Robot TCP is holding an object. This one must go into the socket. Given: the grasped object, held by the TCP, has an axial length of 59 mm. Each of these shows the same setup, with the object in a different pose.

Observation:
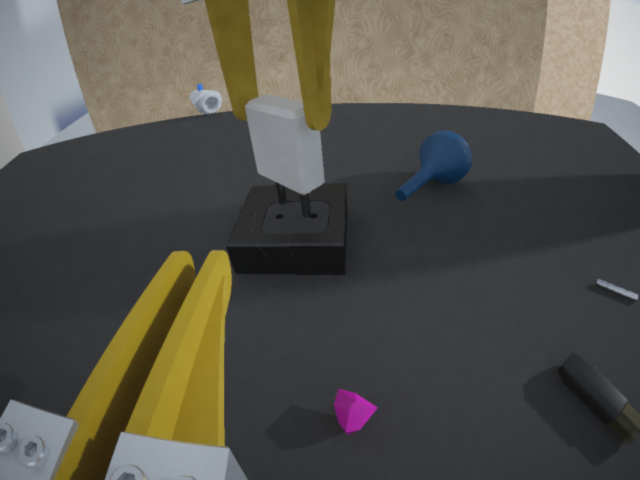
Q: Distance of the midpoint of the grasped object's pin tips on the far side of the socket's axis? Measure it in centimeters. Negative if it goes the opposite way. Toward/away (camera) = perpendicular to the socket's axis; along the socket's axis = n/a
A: -0.4

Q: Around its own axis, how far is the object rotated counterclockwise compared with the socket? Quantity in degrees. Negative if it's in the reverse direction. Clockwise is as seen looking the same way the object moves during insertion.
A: -40

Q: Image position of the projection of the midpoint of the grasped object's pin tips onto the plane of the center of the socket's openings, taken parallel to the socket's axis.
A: (296, 220)

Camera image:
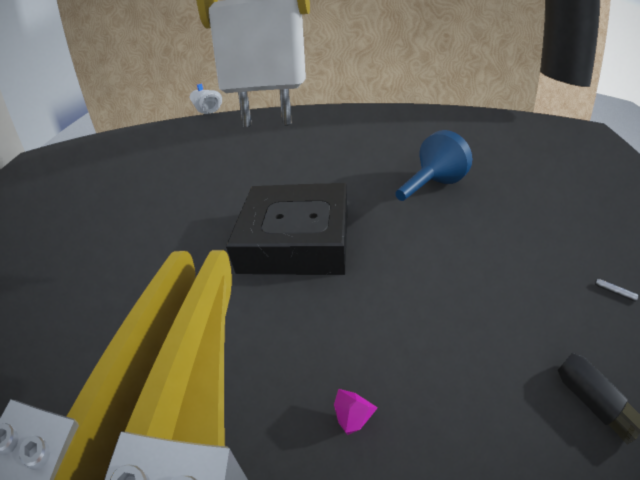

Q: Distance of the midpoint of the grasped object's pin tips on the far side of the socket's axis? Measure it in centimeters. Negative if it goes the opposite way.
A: -0.2

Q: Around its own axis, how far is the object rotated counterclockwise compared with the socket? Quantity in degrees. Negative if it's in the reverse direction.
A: 0

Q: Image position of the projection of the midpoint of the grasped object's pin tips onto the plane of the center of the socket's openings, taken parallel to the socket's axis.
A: (283, 220)

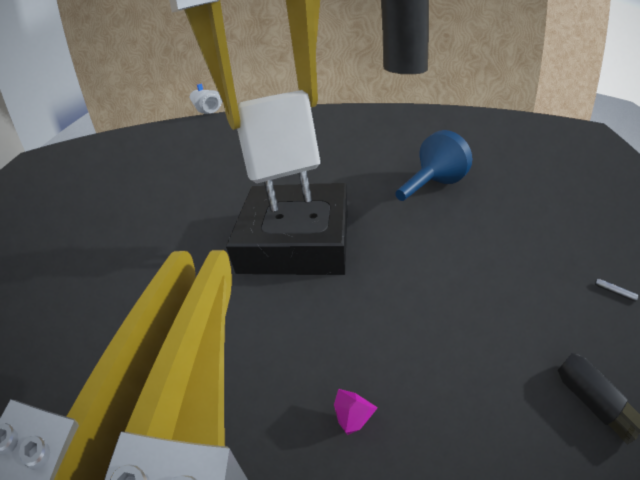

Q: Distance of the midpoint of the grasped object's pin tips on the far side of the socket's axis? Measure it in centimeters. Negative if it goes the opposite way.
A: -0.1

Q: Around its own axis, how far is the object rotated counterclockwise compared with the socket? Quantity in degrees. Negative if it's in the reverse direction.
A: 26

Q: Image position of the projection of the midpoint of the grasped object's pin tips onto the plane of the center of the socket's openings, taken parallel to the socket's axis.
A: (293, 217)

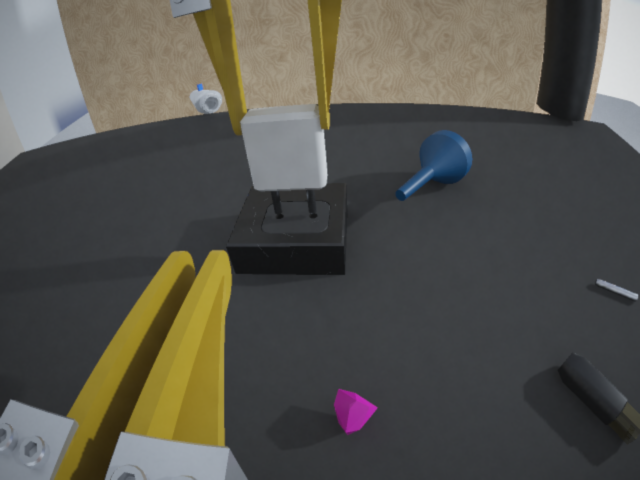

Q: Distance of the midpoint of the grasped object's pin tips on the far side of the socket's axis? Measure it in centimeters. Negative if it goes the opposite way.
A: 0.0

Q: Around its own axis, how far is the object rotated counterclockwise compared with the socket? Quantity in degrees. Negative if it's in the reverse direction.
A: 0

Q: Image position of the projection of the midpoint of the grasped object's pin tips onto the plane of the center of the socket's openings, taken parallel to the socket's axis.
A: (296, 216)

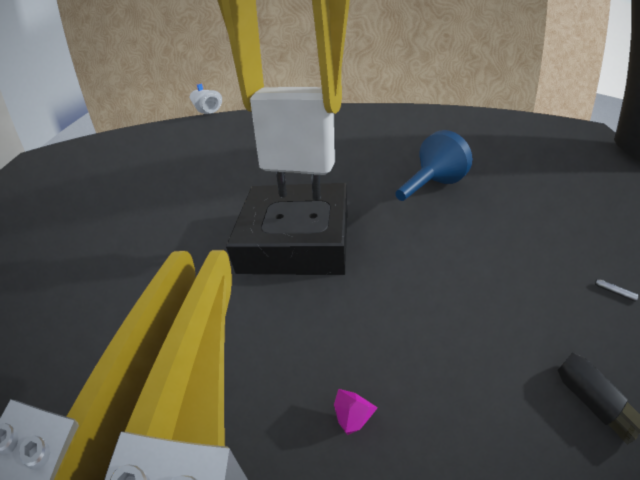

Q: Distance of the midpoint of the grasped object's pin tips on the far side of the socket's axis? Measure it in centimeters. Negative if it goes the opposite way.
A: 0.2

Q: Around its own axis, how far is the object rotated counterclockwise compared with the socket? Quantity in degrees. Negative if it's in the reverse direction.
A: -9

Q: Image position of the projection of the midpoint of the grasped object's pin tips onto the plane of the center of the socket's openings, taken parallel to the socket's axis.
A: (301, 213)

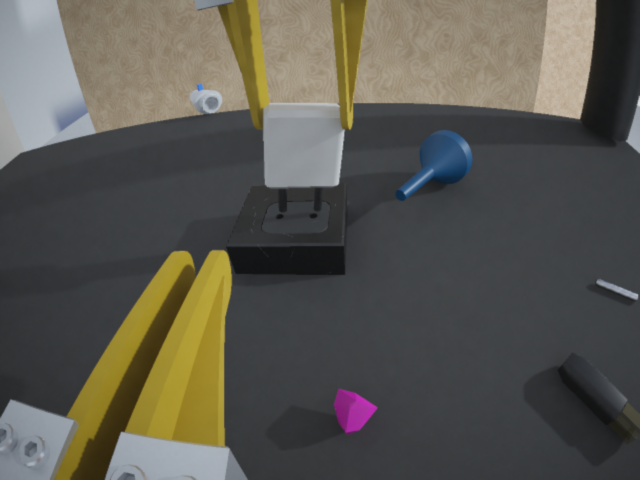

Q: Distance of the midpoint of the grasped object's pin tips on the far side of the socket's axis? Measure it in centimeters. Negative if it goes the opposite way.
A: 0.0

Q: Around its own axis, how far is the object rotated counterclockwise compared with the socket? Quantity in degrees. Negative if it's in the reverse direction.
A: 12

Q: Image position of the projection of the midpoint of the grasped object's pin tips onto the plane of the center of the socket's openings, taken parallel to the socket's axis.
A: (301, 215)

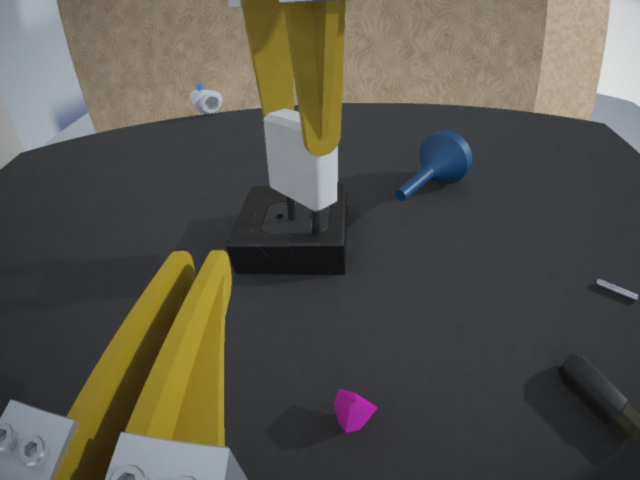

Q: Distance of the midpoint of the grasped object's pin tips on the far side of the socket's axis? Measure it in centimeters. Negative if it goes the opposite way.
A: -1.0

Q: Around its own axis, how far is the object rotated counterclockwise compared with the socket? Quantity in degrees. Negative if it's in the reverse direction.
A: -41

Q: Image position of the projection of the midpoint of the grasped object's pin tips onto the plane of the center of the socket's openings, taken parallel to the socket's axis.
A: (304, 226)

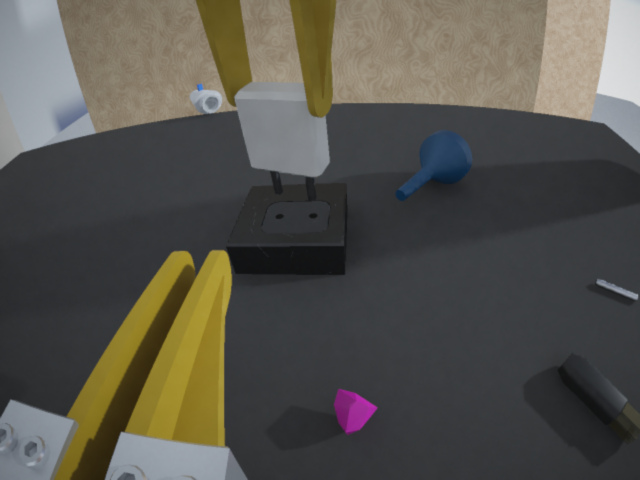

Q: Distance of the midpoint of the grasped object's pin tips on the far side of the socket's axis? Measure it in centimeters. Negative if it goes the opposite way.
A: -0.6

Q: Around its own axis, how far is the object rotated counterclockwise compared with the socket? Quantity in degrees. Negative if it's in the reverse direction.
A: -18

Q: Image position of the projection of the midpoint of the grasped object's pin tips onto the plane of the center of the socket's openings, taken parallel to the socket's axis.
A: (299, 221)
